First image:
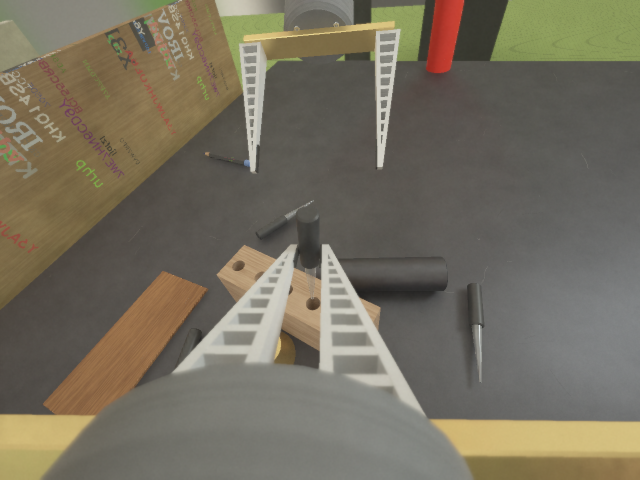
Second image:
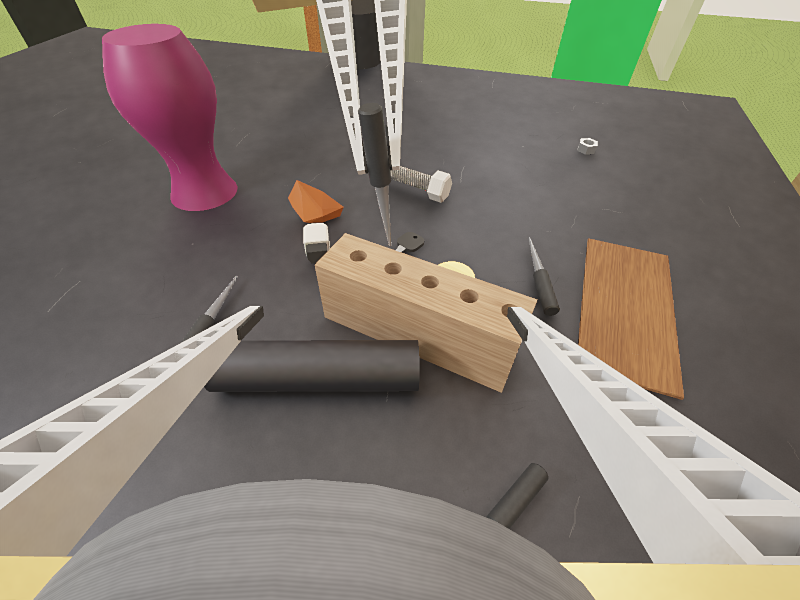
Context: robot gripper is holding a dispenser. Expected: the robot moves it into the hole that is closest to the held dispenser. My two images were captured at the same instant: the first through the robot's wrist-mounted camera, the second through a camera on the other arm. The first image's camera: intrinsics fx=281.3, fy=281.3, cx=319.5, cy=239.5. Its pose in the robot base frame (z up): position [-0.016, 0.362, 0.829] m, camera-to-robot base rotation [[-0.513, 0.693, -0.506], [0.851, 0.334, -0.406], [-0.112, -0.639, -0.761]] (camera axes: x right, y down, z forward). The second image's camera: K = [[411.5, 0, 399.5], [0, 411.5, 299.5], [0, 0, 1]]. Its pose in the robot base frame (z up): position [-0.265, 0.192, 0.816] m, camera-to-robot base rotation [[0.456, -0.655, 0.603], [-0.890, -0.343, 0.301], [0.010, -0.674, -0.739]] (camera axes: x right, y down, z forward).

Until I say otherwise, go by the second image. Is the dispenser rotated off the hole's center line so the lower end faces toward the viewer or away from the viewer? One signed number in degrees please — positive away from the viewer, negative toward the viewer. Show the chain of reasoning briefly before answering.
Lower end at [390, 245]
50 mm back along its center line: [379, 175]
If it were straight, that would be at [389, 174]
The difference has a component of 0.6 px toward the viewer
At about 0.98 px/mm, that's 0.6 / 0.98 = 0.6 mm
Its top leans asin(0.6 / 50) = 1° that way, so its lower end points away from the viewer
Final answer: 1

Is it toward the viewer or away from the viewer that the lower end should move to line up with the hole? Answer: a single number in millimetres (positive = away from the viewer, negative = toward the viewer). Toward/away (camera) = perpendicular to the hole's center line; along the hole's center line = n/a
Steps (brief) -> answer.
The second image: lower end at [390, 245], hole at [393, 268]
The first image: lower end at [312, 298], hole at [313, 303]
Let g be the gap along the axis, d the offset away from the second image's camera, and s the offset to the right in the second image
s ≈ -1.8 mm
In the second image it looks 14.7 mm out along the axis: 0.73 g + 0.69 d = 14.7
In the first image it looks 3.5 mm out along the axis: 0.47 g - 0.84 d + 0.27 s = 3.5
Solving: g = 16.1 mm, d = 4.3 mm
Final answer: -4.3

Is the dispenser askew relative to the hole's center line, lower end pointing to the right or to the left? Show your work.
Lower end at [390, 245]
50 mm back along its center line: [379, 175]
If it were straight, that would be at [389, 174]
The difference has a component of 9.7 px to the left
At about 1.84 px/mm, that's 9.7 / 1.84 = 5.3 mm
Its top leans asin(5.3 / 50) = 6° that way, so its lower end points to the right
Final answer: Right

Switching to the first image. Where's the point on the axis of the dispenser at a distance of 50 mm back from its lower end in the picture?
[309, 257]

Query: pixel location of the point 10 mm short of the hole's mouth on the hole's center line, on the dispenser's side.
[311, 297]

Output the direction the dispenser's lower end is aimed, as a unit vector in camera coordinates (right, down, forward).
[0.01, 0.65, 0.76]

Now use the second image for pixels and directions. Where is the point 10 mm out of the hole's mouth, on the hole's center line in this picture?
[393, 257]

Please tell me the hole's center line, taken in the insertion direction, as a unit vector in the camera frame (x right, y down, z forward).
[-0.01, 0.67, 0.74]

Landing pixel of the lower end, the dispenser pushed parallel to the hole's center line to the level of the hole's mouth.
[390, 264]

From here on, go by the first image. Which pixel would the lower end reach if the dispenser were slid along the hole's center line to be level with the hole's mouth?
[315, 308]

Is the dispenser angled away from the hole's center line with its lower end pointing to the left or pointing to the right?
Left
